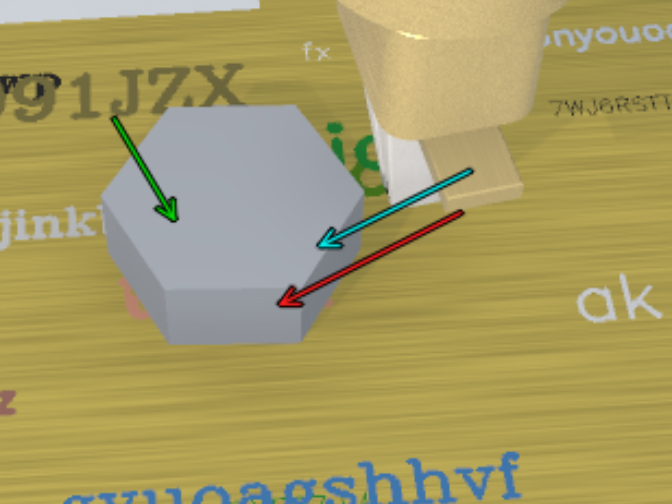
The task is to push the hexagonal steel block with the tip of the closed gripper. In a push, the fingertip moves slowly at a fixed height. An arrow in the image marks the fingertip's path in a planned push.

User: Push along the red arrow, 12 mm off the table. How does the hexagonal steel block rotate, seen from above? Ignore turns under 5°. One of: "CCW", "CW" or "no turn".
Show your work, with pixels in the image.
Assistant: The push goes from (460, 212) to (280, 304).
In the image, it goes mostly left.
The center of mass is at (233, 222).
The push's line passes below the center of mass.
Pushing left, below the center of mass, turns it clockwise.
Answer: CW
